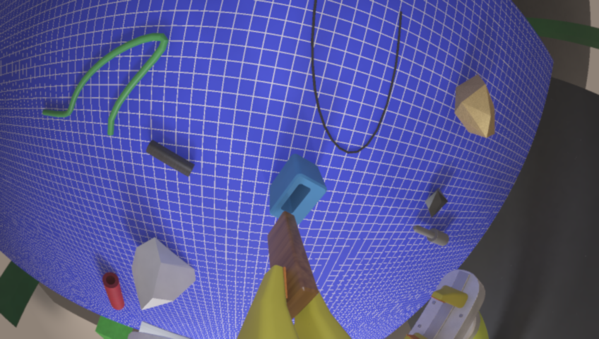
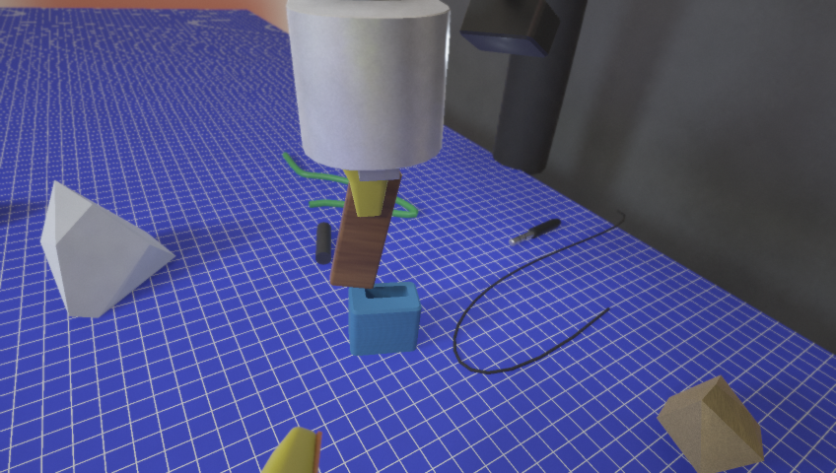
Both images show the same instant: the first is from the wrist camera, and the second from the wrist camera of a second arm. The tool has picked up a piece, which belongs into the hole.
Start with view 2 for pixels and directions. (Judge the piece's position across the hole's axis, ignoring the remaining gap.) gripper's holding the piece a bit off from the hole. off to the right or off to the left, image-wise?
to the left
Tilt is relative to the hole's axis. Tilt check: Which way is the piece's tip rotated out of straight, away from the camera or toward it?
The tip is rotated 5° toward the camera.
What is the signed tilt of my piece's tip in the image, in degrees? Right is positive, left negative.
-10°
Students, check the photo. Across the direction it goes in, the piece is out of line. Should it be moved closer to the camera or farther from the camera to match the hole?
Farther
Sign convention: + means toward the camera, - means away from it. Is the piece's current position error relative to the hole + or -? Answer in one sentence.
The error is +.
